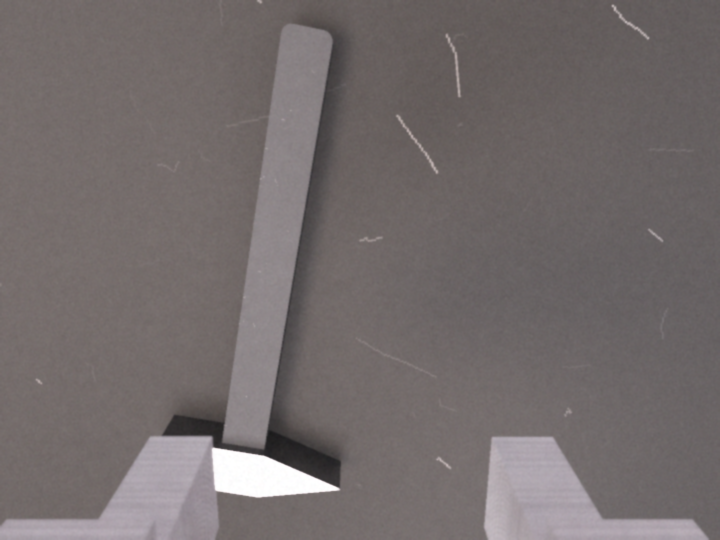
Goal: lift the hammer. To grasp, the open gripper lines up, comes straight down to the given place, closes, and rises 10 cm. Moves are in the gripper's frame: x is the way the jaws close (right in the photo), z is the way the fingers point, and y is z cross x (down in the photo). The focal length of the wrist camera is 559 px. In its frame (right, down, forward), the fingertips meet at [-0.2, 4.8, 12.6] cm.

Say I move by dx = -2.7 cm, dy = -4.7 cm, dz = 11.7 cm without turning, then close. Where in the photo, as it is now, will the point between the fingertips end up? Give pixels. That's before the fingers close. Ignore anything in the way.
[286, 195]

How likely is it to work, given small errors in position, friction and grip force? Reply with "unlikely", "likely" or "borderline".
borderline

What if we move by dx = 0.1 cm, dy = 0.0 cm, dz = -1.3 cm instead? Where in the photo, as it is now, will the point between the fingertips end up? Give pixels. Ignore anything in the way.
[358, 522]

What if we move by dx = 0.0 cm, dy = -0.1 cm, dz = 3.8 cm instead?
[352, 392]

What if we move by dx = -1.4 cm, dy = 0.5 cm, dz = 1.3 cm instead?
[296, 463]

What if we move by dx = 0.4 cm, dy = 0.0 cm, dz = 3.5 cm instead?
[367, 403]

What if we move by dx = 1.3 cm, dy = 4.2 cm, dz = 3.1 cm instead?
[395, 536]

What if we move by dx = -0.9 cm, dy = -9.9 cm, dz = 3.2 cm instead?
[314, 23]

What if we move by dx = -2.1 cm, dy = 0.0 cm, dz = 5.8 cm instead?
[288, 367]
